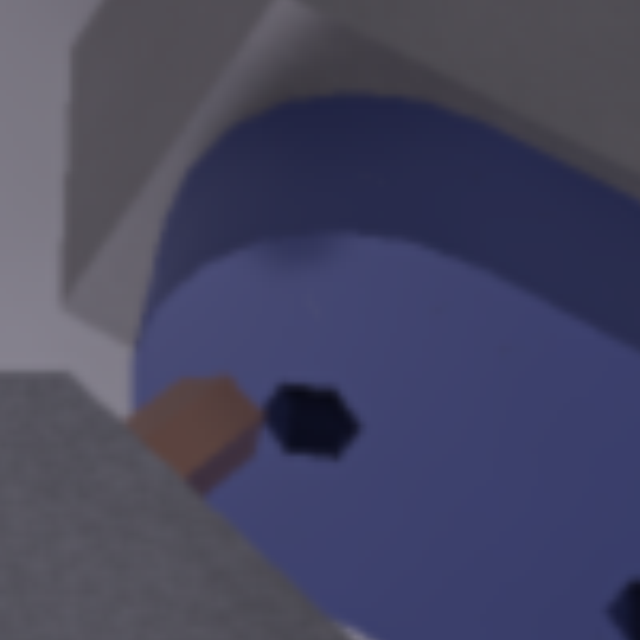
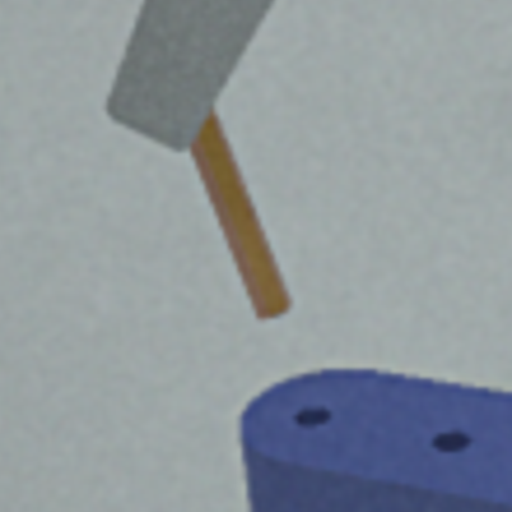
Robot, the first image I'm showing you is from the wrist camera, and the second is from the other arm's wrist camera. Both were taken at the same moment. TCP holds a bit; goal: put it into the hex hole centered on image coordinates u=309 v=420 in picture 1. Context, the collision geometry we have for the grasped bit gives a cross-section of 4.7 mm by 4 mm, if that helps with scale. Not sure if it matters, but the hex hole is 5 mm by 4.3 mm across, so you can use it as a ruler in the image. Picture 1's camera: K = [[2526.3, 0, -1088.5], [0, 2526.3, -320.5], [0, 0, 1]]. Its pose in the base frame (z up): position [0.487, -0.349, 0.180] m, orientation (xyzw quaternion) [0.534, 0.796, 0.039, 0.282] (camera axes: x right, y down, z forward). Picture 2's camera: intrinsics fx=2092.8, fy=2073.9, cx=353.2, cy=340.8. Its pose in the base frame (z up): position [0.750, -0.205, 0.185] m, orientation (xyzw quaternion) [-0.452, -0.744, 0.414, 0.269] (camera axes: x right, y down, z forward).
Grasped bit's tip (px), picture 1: [219, 414]
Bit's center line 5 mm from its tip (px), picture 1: [179, 445]
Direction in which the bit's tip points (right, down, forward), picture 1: [0.74, -0.10, 0.67]
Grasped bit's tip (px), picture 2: [276, 313]
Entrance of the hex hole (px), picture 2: [313, 416]
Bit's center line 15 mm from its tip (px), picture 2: [229, 198]
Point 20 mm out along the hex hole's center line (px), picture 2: [296, 265]
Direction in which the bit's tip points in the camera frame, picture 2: [0.35, 0.90, 0.27]
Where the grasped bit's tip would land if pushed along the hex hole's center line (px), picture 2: [285, 392]
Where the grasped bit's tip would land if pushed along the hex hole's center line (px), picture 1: [238, 304]

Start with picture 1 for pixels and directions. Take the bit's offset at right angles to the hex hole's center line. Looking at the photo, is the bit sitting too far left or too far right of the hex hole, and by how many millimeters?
Too far left, 4.0 mm

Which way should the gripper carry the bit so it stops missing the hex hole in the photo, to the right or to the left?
It should carry it to the right.

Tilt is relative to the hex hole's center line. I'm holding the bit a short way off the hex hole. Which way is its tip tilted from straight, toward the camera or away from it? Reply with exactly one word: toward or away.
away

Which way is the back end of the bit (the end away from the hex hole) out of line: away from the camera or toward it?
Toward it

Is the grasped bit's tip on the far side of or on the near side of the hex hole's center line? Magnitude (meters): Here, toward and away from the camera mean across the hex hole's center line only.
0.0061 m to the near side

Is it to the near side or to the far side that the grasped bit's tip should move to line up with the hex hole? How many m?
0.0061 m to the far side

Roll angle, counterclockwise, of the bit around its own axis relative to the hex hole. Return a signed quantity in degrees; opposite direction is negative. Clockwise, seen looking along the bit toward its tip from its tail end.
18.2

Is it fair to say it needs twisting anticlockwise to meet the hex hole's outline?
No

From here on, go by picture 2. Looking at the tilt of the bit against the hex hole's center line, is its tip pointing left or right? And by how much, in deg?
14.9° right
